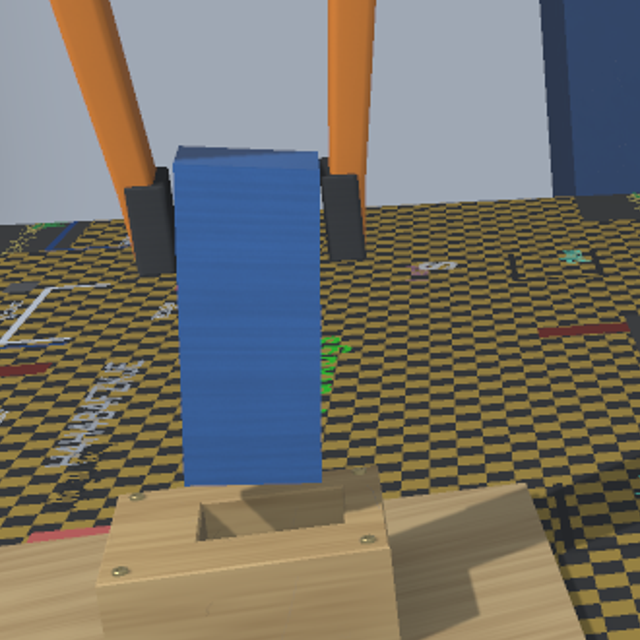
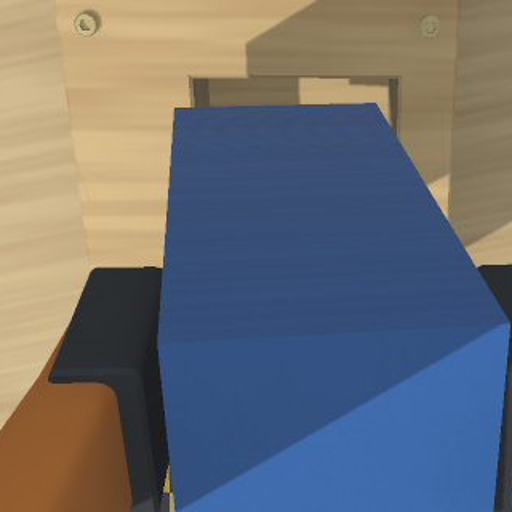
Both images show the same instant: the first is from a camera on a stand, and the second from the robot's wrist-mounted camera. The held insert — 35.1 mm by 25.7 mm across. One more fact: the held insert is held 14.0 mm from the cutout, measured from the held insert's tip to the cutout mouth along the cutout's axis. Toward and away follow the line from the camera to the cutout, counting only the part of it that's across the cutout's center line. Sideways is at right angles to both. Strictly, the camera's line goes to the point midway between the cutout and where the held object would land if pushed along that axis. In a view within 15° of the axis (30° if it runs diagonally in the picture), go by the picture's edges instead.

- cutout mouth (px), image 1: (272, 512)
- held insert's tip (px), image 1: (254, 467)
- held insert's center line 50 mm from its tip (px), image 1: (251, 296)
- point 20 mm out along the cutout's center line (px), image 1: (263, 446)
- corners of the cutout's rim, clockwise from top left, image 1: (202, 502), (341, 486), (344, 522), (197, 540)
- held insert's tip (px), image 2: (278, 176)
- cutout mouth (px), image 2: (297, 155)
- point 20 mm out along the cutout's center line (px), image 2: (295, 187)
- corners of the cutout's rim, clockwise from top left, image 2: (192, 78), (398, 79), (394, 226), (203, 227)
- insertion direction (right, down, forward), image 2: [-0.05, -0.48, 0.87]
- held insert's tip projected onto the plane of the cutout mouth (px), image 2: (281, 155)
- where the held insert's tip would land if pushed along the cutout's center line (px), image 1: (260, 513)
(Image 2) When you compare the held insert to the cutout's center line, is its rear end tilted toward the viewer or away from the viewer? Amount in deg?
away, 0.4°
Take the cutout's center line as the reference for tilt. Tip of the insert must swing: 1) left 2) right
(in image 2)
2
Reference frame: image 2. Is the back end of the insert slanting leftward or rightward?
It slants rightward.
